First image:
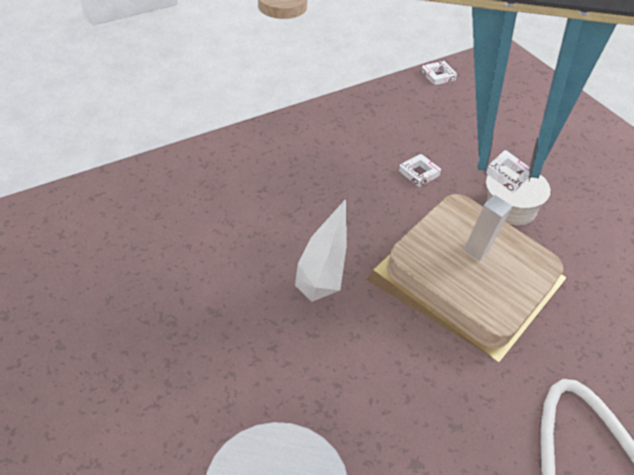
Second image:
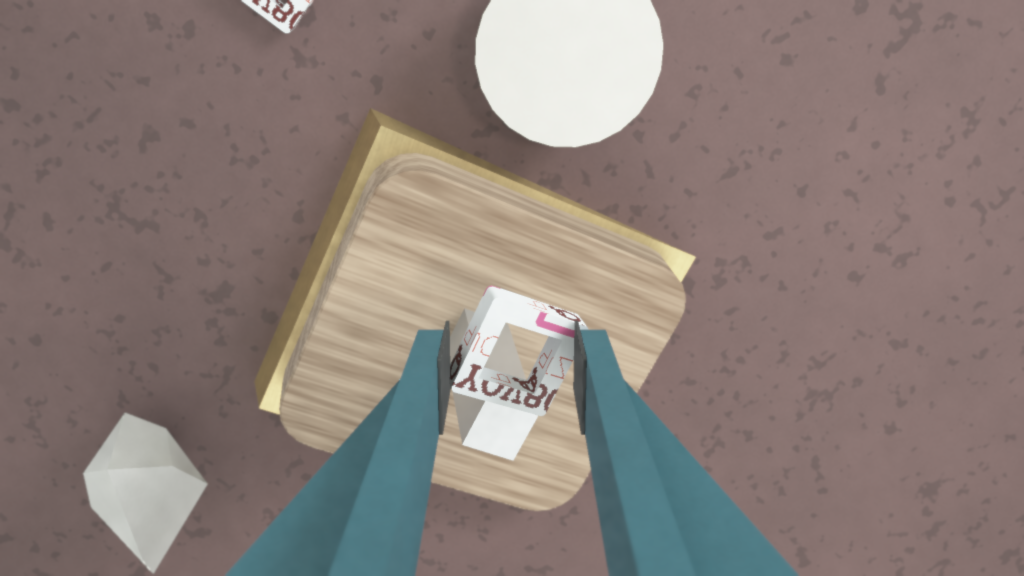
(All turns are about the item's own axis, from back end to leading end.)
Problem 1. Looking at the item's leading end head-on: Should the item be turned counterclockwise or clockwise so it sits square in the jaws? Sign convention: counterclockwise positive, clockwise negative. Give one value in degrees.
-26
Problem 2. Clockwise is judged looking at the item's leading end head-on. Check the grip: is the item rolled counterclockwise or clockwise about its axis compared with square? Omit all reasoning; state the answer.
Counterclockwise
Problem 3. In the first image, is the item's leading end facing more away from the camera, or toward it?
Away
